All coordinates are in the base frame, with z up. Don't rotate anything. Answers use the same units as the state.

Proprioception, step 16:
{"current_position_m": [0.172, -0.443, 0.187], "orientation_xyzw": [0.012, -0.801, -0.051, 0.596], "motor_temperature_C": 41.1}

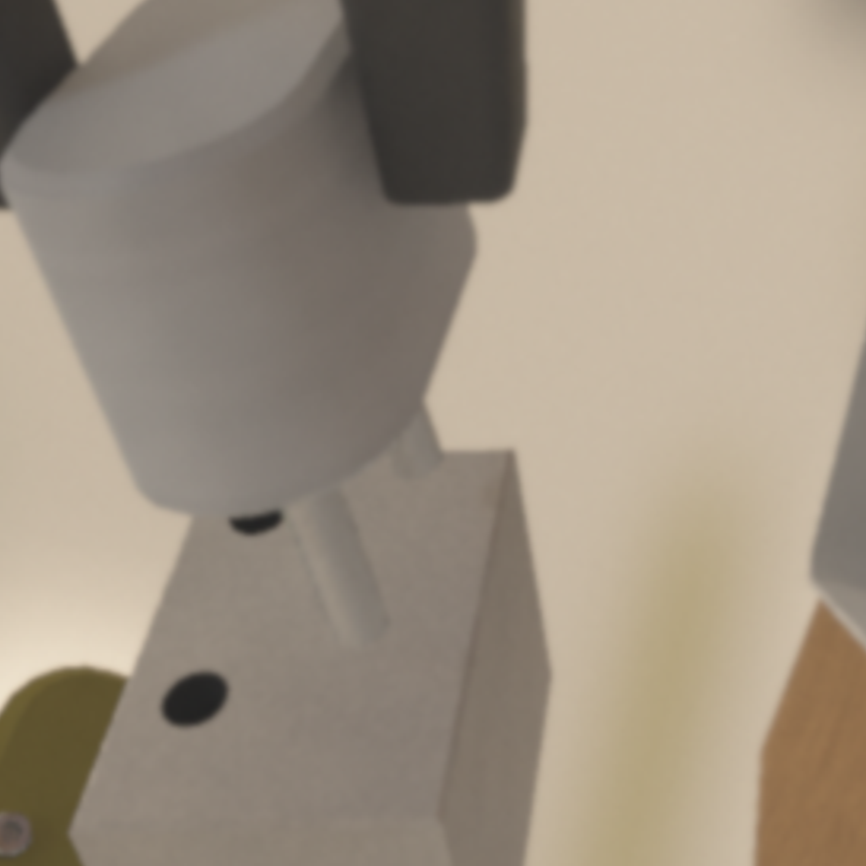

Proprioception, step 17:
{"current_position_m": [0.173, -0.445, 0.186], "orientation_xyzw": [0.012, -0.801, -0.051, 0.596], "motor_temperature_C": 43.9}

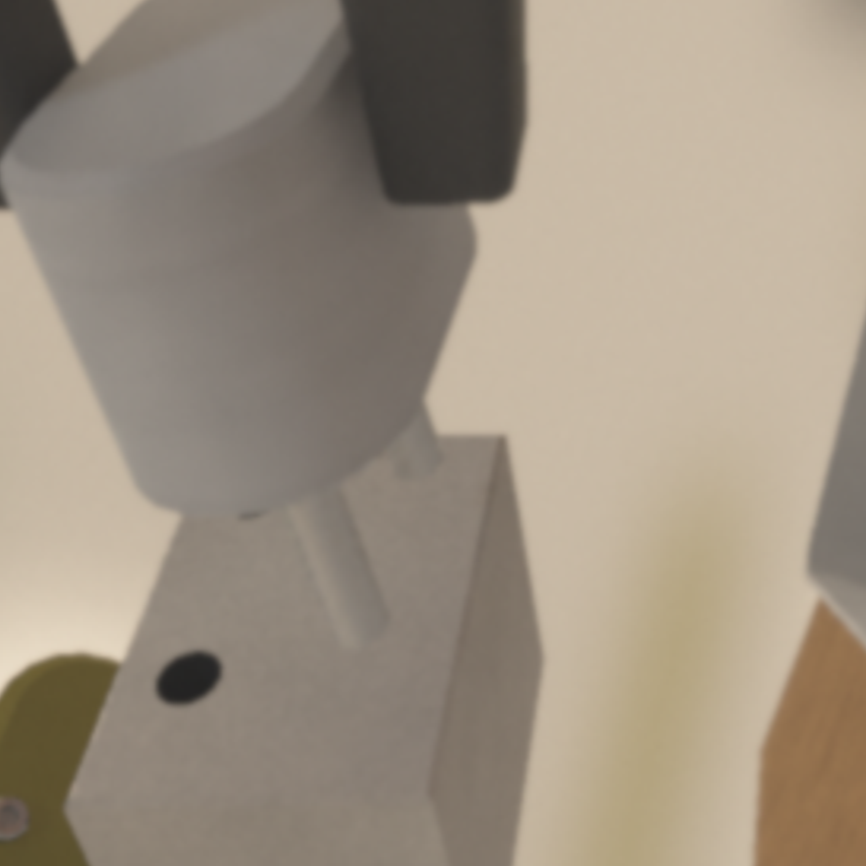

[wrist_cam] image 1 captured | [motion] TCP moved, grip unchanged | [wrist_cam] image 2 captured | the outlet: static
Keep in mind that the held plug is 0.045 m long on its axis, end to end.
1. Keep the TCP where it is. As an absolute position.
[0.173, -0.445, 0.186]
